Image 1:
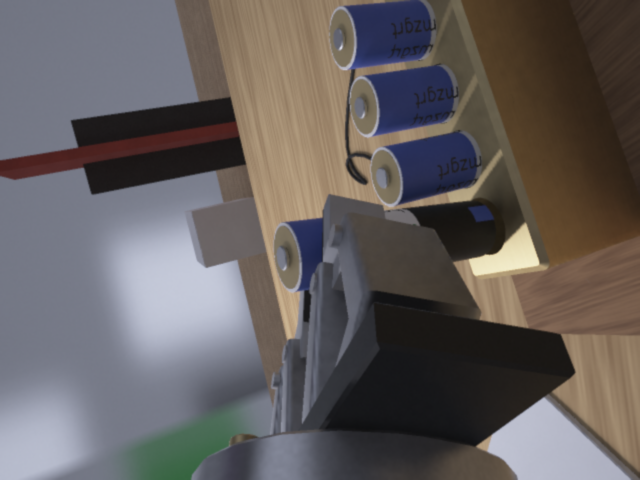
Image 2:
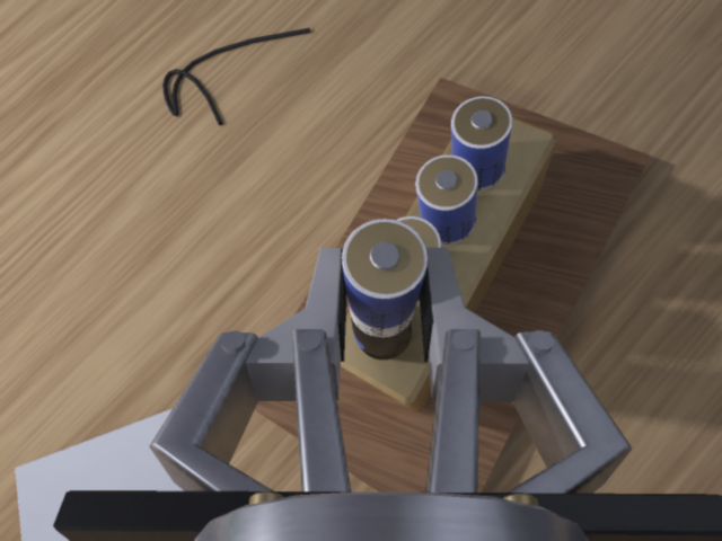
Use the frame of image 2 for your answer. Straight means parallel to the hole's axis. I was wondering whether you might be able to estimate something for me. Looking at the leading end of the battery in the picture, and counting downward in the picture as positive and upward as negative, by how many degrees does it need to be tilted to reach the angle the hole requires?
-2°
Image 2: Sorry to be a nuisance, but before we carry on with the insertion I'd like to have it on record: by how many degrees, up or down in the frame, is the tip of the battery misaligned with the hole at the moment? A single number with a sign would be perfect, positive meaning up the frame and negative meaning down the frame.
-2°
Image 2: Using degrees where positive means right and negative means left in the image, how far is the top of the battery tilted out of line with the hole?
9°
